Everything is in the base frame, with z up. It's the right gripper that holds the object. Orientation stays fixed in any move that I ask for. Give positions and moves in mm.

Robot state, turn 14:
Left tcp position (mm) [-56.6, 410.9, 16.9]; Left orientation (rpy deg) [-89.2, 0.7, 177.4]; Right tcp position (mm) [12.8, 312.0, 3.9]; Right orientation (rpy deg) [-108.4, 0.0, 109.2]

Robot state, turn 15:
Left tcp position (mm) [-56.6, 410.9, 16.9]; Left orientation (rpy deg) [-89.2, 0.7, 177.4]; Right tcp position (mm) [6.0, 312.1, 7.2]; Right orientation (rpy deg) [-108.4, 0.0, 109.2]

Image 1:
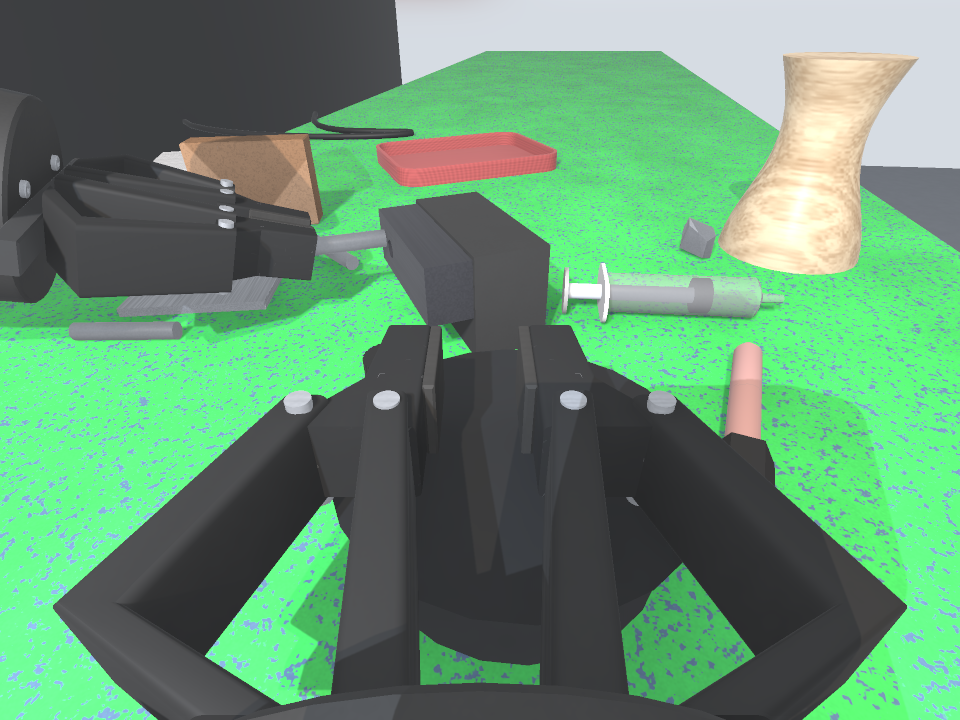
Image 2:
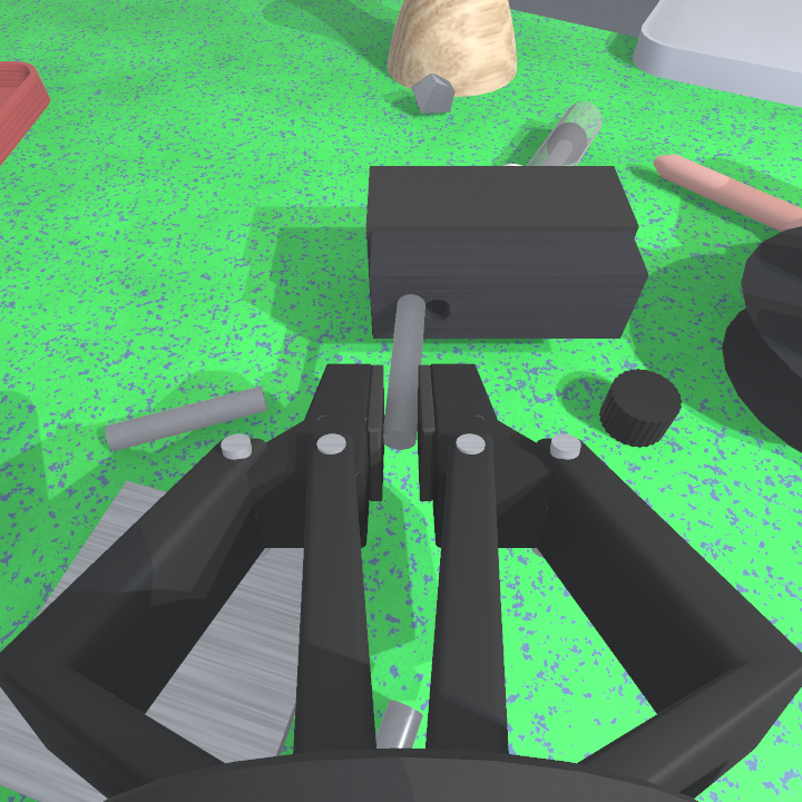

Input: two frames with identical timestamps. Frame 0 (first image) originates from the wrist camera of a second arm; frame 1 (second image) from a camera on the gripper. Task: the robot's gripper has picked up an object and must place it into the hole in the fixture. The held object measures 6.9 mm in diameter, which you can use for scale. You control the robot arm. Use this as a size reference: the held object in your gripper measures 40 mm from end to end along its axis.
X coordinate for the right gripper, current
6.0 mm
